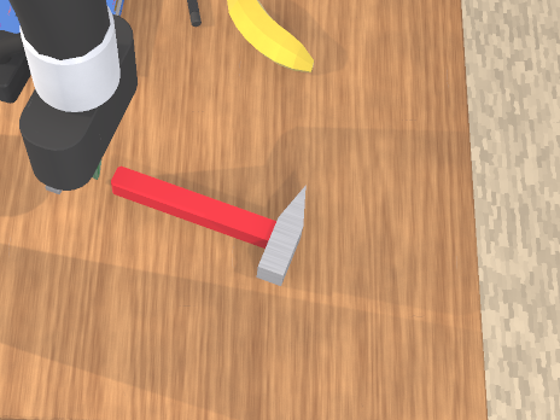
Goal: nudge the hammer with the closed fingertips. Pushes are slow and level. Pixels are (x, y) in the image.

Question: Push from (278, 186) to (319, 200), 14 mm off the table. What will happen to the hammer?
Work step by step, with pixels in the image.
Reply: In the image, it goes mostly right.
The center of mass is at (274, 238).
The push's line passes above the center of mass.
Pushing right, above the center of mass, turns it clockwise.
Answer: It slides, and turns clockwise by about 20° (seen from above).
